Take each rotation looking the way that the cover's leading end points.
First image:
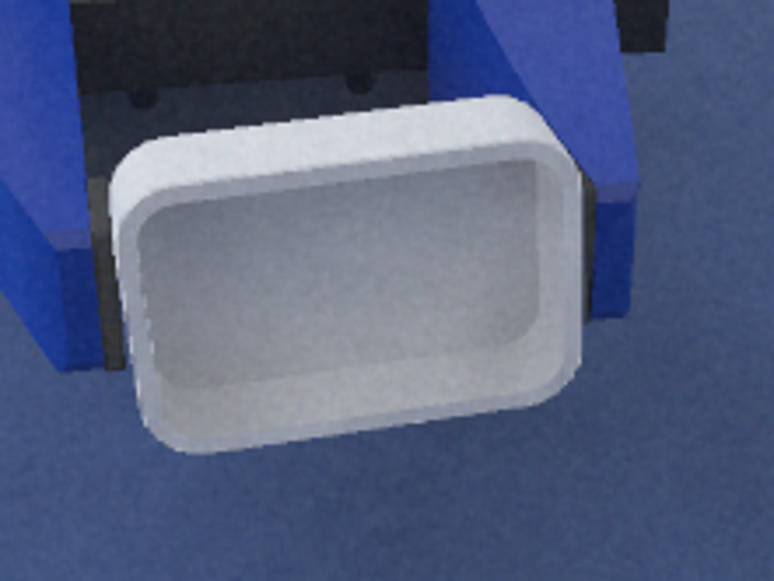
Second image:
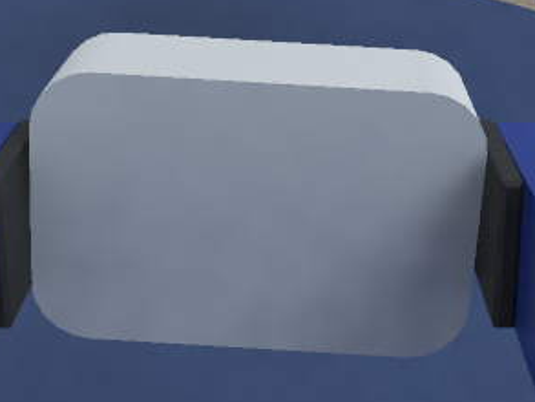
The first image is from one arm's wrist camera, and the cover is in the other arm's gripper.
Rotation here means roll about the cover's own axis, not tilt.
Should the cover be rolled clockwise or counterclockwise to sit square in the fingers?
Counterclockwise
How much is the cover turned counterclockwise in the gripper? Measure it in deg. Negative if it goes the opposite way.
-3.3
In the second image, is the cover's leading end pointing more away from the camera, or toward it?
Away
